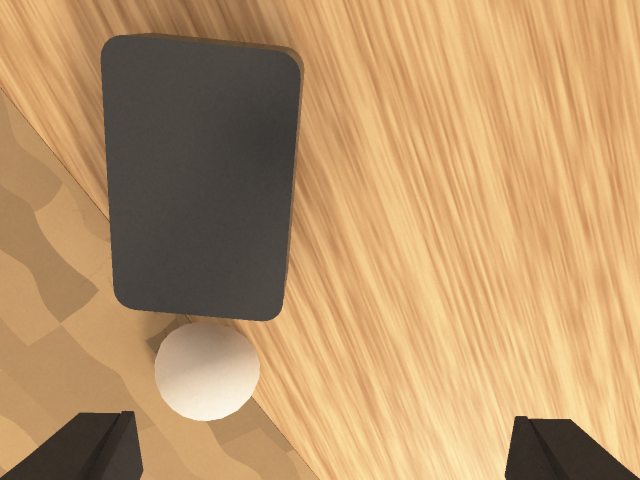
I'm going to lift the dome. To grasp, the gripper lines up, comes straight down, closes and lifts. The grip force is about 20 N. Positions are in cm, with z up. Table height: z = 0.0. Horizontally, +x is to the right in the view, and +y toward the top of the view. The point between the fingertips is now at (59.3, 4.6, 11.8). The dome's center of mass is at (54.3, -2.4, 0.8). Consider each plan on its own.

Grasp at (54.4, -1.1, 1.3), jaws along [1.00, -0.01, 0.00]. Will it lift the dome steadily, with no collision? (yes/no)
no

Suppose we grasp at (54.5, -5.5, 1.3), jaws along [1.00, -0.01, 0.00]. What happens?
The fingers miss it, and close on air.

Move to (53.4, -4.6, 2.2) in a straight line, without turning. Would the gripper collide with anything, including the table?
No.
